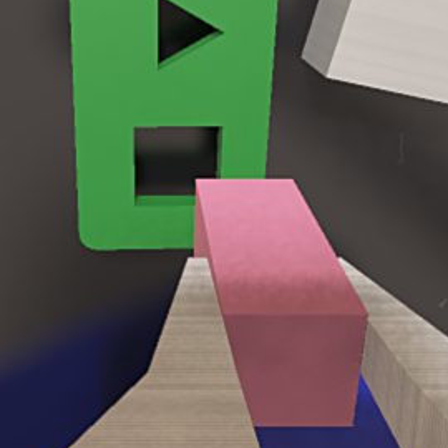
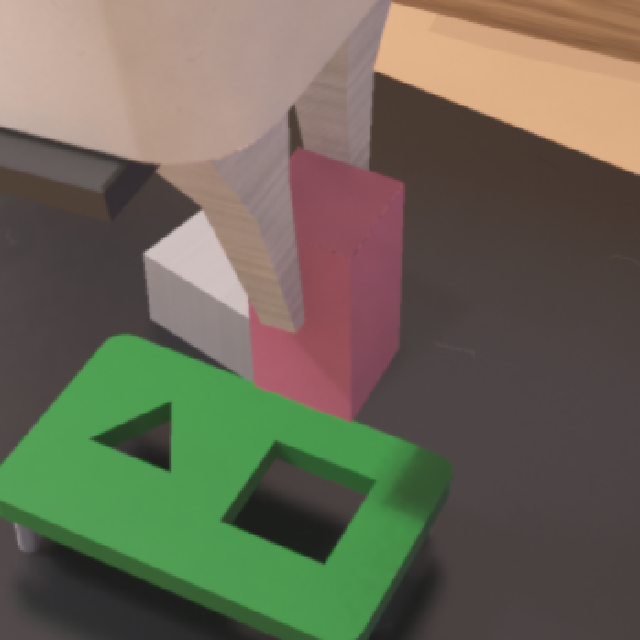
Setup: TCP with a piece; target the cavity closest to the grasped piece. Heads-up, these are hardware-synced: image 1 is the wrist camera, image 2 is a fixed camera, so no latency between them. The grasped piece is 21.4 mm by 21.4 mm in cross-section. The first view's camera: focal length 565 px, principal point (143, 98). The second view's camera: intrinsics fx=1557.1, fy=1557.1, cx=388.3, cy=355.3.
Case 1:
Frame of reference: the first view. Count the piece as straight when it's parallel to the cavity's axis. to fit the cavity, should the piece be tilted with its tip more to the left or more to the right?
left

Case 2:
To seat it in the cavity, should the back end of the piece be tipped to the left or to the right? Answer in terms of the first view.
right

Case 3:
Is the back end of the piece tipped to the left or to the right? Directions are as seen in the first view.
left

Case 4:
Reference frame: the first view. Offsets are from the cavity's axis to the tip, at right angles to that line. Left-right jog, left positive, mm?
11.5 mm

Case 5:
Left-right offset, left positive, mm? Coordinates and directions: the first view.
-11.5 mm

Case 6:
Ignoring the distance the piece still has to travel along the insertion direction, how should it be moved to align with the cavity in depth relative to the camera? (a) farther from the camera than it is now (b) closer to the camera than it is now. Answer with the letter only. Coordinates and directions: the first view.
b

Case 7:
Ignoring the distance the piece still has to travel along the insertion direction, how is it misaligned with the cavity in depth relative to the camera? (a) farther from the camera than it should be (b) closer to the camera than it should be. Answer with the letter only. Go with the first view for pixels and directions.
a
